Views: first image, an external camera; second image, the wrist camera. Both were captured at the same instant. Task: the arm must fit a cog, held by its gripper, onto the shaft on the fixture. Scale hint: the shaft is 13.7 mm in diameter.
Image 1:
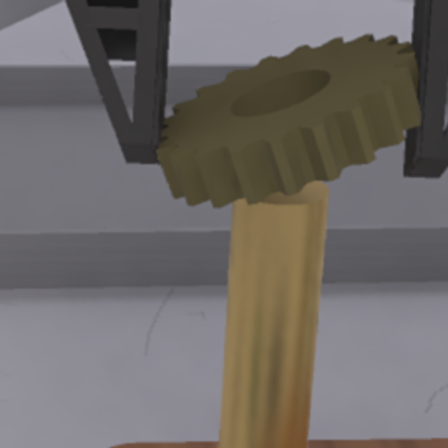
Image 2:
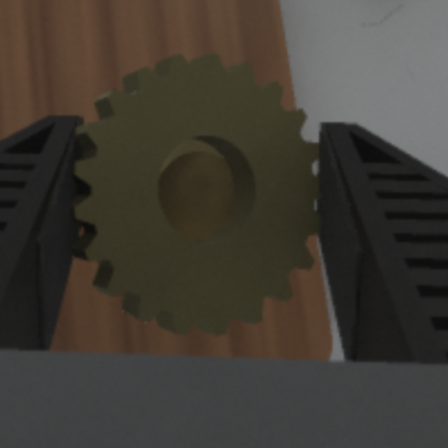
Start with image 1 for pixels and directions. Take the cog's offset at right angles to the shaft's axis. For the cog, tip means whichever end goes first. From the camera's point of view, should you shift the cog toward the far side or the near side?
The far side

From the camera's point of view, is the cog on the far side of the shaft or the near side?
The near side

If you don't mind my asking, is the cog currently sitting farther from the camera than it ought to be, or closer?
closer

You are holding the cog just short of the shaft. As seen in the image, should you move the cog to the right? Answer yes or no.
No

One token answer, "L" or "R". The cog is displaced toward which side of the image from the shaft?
R

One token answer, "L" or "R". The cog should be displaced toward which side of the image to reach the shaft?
L

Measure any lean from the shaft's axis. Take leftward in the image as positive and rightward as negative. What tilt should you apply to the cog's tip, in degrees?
21°

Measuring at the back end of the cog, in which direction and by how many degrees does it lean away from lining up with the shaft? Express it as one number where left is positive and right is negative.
+21°

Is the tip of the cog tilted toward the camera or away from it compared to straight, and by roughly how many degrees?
Away from the camera, 2°

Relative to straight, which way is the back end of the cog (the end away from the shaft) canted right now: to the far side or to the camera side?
Camera side

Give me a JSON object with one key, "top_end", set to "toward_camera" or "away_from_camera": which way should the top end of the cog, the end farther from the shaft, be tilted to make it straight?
{"top_end": "away_from_camera"}
